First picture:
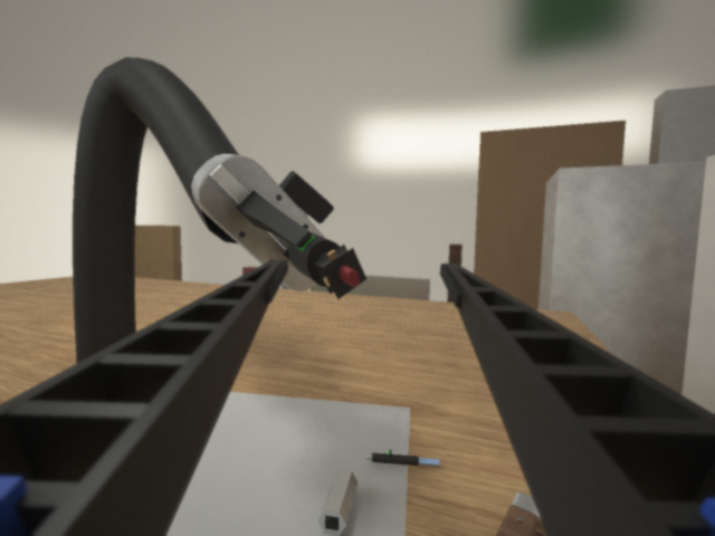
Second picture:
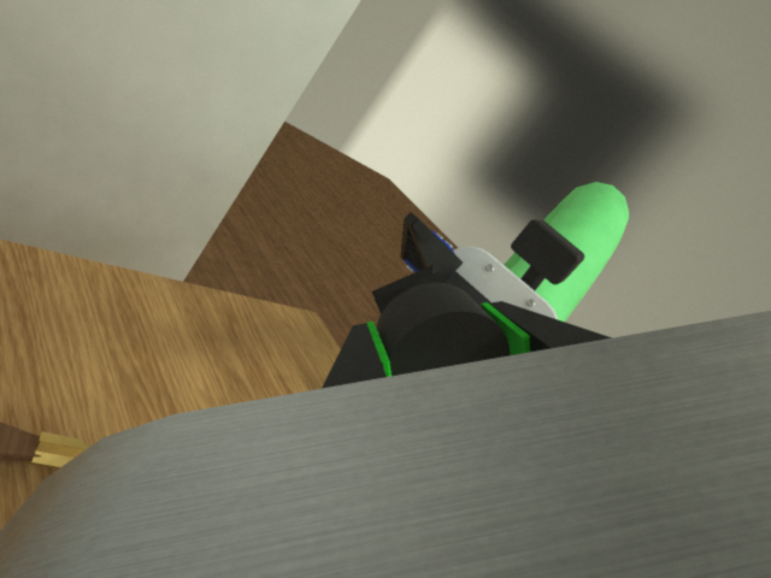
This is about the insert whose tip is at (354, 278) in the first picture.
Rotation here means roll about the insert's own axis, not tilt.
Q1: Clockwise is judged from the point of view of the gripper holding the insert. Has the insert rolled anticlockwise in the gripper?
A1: yes
